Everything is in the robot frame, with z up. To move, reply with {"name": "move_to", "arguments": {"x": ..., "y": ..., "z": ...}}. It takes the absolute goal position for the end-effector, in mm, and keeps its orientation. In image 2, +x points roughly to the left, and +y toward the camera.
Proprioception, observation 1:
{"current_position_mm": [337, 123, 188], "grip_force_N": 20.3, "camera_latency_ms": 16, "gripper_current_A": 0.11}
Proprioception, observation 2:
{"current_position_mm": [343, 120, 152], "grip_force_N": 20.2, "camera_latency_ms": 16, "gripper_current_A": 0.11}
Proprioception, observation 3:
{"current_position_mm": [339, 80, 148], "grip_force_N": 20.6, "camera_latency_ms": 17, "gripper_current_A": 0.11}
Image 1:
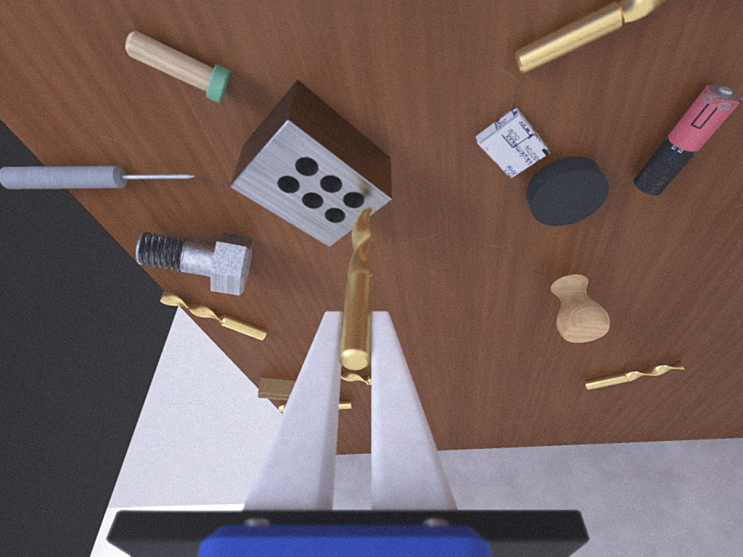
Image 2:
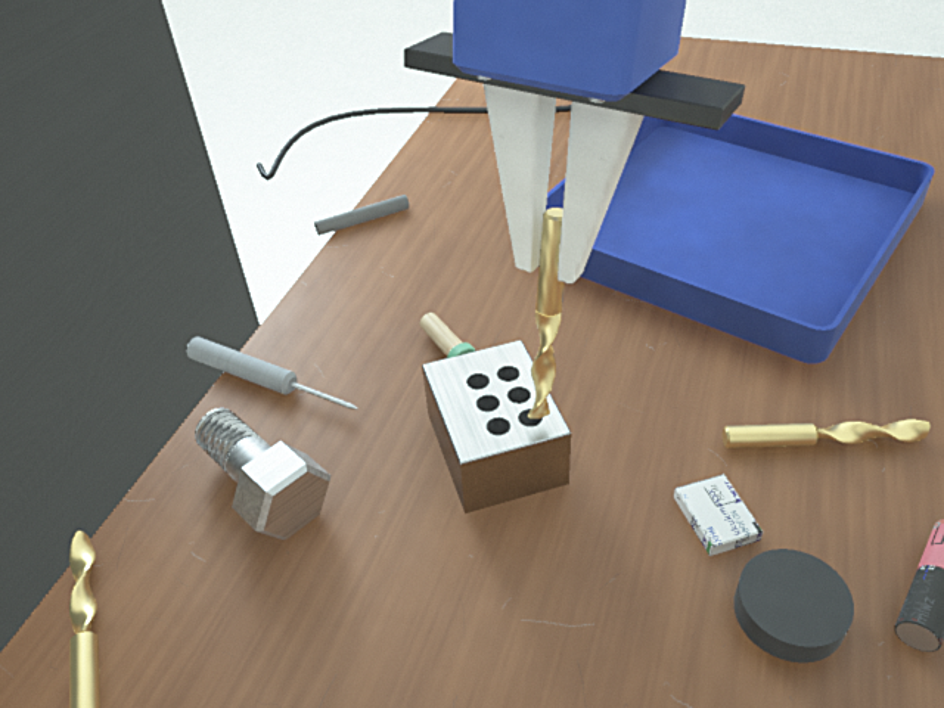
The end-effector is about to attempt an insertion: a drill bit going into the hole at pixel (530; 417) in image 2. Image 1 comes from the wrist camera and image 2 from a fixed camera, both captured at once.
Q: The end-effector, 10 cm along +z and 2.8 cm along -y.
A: {"name": "move_to", "arguments": {"x": 339, "y": 52, "z": 248}}
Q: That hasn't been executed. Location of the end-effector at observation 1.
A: [337, 123, 188]
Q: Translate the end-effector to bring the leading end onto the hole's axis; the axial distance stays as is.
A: {"name": "move_to", "arguments": {"x": 342, "y": 75, "z": 148}}
